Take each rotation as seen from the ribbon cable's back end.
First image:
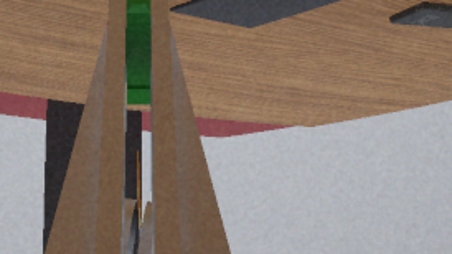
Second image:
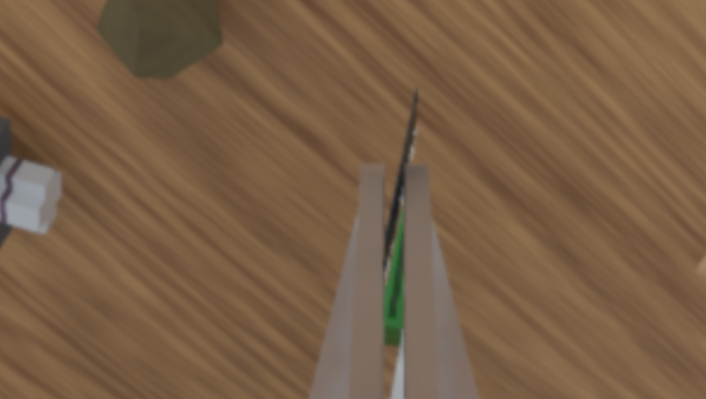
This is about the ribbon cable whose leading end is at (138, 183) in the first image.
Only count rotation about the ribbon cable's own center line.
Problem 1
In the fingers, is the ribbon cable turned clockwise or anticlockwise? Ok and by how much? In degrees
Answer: clockwise, 11°
